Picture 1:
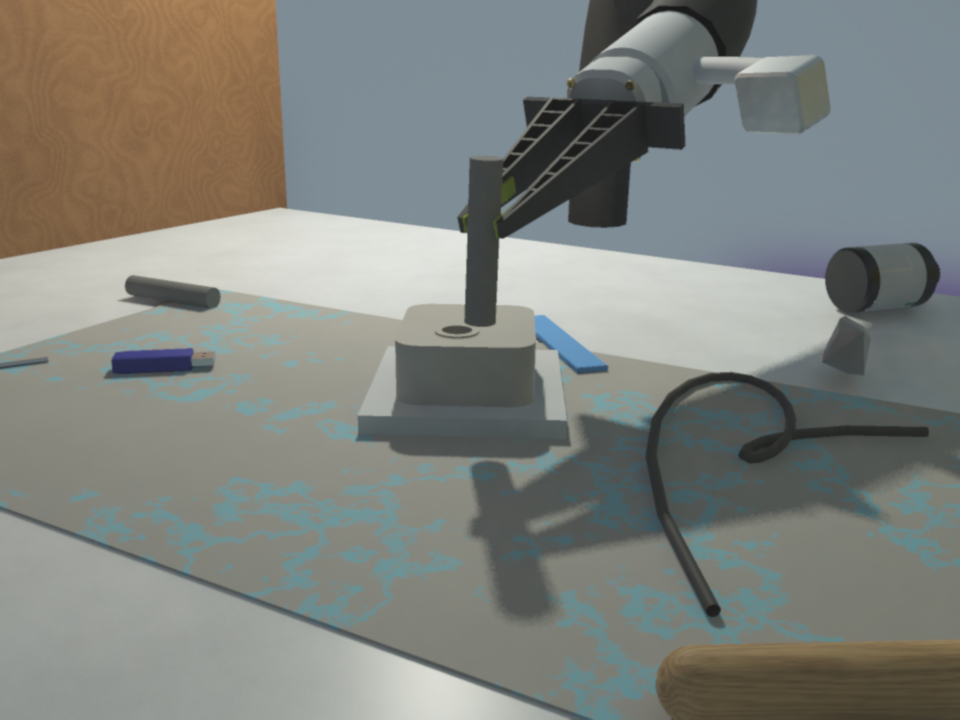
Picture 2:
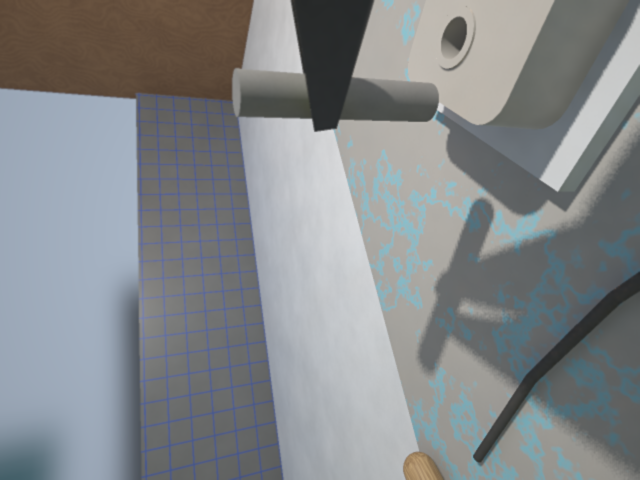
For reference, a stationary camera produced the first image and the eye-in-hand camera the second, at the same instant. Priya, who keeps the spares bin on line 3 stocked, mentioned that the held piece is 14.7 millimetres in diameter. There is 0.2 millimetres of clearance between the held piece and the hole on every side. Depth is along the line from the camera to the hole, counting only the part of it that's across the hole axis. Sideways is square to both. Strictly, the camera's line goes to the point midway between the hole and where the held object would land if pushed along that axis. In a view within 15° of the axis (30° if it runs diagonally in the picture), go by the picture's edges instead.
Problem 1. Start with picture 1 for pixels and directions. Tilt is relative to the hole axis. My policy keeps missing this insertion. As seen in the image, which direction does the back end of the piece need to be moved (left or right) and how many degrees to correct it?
Left, 2 degrees
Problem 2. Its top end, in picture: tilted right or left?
right
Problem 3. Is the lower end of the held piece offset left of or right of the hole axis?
Right
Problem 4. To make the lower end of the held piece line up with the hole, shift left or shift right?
Left
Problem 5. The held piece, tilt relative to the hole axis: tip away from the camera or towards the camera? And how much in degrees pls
Away, 2°
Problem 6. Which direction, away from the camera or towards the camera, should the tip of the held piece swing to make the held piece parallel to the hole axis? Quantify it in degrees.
Towards, 2°
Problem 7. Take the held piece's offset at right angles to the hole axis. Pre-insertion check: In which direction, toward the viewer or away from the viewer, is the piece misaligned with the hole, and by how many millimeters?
Toward the viewer, 22.7 mm
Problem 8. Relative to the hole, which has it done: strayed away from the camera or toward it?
toward
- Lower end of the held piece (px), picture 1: [480, 322]
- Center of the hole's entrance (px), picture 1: [457, 329]
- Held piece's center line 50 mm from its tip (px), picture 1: [484, 214]
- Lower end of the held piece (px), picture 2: [426, 102]
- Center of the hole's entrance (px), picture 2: [453, 38]
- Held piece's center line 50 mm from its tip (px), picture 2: [308, 96]
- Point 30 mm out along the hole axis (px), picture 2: [387, 26]
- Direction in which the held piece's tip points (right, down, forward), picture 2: [0.93, -0.09, 0.36]
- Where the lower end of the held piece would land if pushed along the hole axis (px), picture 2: [448, 105]
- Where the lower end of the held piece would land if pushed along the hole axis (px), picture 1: [479, 343]
